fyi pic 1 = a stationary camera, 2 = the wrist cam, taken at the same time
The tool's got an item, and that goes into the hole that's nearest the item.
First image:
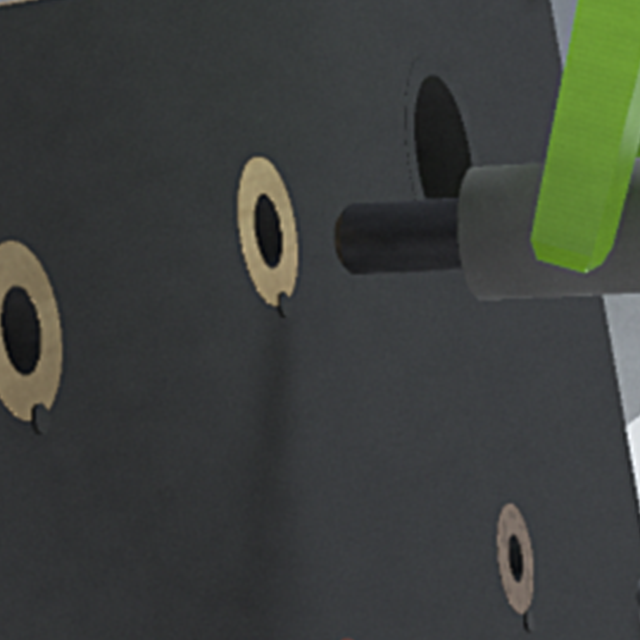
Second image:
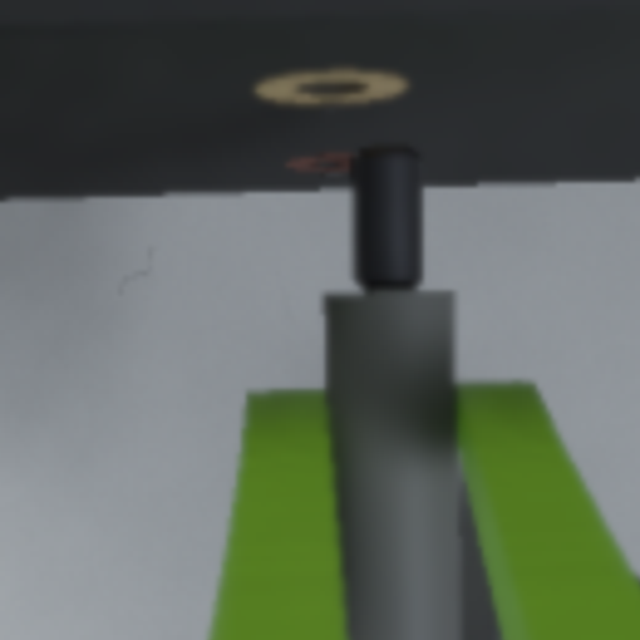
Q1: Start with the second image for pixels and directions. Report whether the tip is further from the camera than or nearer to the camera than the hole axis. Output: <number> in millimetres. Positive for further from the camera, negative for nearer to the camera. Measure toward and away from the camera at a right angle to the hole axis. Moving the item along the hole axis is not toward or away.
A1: 1.9
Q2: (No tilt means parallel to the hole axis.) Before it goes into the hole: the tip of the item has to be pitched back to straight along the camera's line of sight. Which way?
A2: Away from the lens
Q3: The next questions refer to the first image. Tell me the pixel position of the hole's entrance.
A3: (267,231)
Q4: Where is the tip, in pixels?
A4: (342,239)
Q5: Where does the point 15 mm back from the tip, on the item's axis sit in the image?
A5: (529,230)
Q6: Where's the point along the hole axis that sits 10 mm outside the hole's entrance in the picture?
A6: (390,213)
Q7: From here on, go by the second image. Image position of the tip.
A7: (386,147)
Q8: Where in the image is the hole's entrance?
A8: (331,88)
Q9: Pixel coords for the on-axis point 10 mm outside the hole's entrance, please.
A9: (335,218)
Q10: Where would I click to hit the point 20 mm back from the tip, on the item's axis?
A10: (391,408)
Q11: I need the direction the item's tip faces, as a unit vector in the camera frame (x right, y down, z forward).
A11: [-0.02, -1.00, -0.01]
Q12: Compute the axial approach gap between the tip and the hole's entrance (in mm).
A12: 4.4 mm
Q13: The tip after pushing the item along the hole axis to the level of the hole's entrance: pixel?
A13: (384,91)
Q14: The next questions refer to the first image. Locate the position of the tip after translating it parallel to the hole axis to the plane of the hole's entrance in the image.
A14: (290,247)
